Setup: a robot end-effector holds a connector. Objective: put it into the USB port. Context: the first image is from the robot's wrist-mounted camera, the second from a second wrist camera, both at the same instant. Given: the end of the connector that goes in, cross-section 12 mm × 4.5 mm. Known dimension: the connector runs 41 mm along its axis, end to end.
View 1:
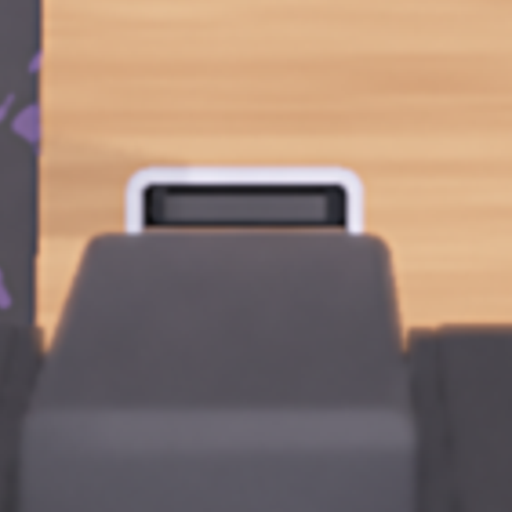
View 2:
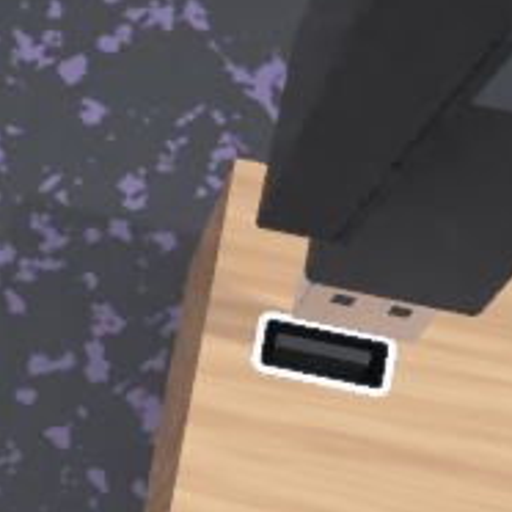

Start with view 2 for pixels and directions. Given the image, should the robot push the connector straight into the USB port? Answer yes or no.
Yes. It's lined up and straight, so slide it straight in.
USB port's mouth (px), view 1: [244, 227]
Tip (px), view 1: [242, 272]
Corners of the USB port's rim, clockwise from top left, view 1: [140, 182], [349, 182], [349, 272], [139, 272]
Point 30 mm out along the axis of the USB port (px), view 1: [229, 378]
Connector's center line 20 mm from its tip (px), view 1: [232, 381]
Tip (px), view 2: [356, 310]
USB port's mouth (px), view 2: [324, 353]
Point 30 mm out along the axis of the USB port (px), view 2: [428, 204]
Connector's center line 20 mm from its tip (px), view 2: [431, 204]
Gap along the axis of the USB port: 10.2 mm
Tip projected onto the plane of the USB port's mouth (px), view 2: [325, 354]
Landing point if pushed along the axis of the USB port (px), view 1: [246, 228]
